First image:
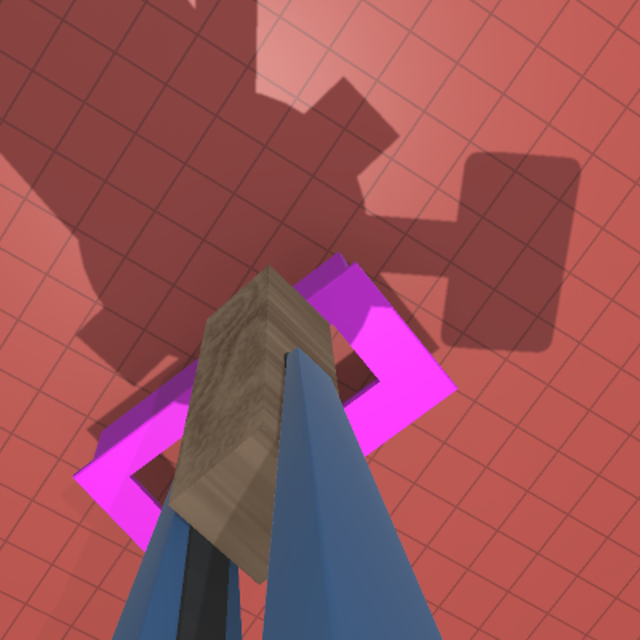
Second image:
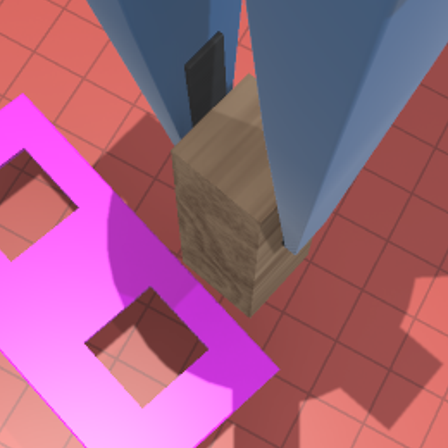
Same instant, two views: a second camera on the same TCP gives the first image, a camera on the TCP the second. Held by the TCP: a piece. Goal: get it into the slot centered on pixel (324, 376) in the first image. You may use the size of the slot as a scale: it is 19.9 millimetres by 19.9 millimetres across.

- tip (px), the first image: x=268, y=320
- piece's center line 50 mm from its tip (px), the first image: x=261, y=491
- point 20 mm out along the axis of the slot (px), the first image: x=337, y=426
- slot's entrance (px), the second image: x=146, y=346
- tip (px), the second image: x=245, y=258
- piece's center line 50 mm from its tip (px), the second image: x=253, y=154
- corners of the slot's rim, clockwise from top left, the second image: x=83, y=342, x=150, y=285, x=209, y=349, x=142, y=409
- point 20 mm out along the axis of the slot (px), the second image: x=144, y=327
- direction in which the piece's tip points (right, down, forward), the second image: [-0.04, 0.34, 0.94]
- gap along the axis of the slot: 14.4 mm
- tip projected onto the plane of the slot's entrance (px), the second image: x=240, y=275
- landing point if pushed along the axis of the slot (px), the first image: x=264, y=293
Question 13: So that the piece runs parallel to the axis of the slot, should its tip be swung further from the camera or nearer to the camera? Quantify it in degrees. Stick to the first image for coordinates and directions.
further, 2°
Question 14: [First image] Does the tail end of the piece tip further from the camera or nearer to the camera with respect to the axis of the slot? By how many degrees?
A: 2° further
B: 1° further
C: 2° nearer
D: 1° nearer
A
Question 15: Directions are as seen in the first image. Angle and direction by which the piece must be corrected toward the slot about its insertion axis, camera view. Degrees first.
6° clockwise
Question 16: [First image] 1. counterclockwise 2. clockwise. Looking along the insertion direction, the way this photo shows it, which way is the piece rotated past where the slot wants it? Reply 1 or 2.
1
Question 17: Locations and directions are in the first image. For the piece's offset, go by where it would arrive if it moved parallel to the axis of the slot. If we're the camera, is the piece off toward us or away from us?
toward us
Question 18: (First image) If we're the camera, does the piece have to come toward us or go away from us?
away from us
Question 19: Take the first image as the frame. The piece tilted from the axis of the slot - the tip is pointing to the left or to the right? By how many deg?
right, 5°
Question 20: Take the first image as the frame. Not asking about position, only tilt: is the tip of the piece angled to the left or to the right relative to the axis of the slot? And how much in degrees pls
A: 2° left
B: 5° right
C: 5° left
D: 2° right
B
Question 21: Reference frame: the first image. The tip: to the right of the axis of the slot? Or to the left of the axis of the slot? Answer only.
left
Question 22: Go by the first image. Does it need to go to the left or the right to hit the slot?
right
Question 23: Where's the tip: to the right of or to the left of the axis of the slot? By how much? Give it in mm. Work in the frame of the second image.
right, 20.9 mm
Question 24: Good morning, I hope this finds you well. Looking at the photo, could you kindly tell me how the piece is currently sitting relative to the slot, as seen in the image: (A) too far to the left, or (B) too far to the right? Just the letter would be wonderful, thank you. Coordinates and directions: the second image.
B
